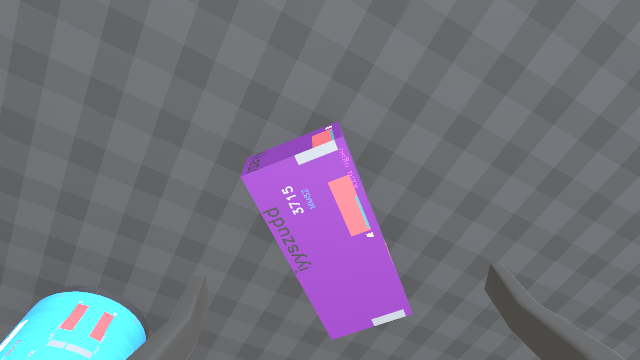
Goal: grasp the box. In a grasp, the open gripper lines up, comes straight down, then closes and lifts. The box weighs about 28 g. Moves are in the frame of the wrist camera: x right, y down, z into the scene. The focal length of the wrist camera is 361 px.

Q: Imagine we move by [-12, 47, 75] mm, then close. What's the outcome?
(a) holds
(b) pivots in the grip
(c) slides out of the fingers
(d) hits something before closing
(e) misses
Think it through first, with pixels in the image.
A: Open fingertips: [228, 331] and [407, 323]
Their height above the table: 13 mm
Way in: clear.
The fingers overlap it by 8 mm from their tips.
They meet a corner or a slope.
That's too steep for friction to hold.
Answer: c

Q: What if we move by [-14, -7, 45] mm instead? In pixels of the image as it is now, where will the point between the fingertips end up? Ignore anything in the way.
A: [312, 242]

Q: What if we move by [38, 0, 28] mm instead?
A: [428, 265]

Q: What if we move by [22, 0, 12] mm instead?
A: [400, 274]

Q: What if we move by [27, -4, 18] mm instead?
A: [409, 262]
